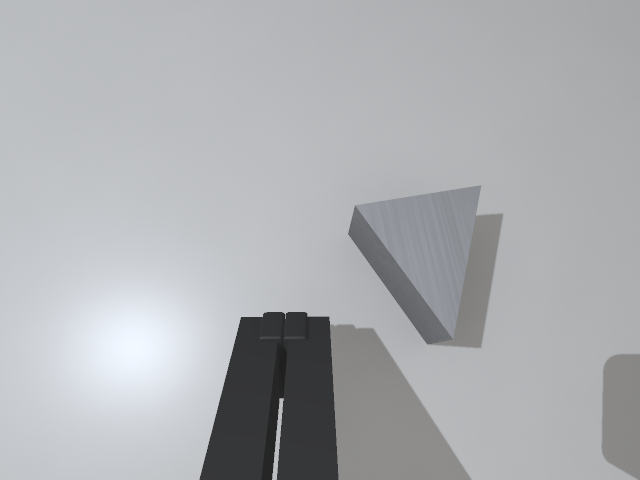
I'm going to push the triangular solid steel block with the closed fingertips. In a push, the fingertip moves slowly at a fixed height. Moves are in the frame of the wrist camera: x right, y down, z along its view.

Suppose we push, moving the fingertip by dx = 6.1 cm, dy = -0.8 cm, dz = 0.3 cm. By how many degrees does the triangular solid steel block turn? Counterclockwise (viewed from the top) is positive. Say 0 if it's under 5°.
39

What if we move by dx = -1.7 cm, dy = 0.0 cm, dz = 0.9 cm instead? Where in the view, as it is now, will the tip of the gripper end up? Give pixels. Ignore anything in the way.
(240, 336)

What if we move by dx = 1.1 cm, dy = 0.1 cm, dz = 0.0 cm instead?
(319, 345)

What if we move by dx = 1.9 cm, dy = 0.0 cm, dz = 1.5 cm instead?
(339, 332)

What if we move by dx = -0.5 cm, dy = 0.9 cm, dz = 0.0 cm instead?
(271, 368)

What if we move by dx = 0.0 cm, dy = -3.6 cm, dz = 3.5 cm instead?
(292, 237)
